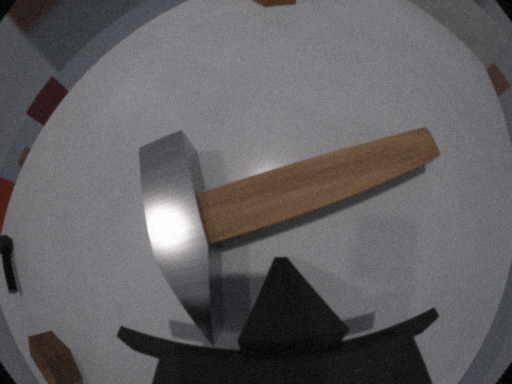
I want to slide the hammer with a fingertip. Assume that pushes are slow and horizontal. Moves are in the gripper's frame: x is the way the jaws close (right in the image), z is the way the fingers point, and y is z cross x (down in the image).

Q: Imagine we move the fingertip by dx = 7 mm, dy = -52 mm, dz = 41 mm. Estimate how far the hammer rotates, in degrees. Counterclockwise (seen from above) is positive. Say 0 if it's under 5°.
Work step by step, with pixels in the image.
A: The push goes from (280, 259) to (286, 147).
In the image, it goes mostly up.
The center of mass is at (198, 215). Projected to the push's height, it's at (202, 217).
The push's line passes right of the center of mass.
Pushing up, right of the center of mass, turns it counterclockwise.
Answer: 34

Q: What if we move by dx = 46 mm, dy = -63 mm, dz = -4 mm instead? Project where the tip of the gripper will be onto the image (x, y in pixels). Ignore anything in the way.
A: (387, 147)

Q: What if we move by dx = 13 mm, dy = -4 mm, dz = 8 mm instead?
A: (302, 244)

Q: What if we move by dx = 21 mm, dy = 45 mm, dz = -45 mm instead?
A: (316, 359)
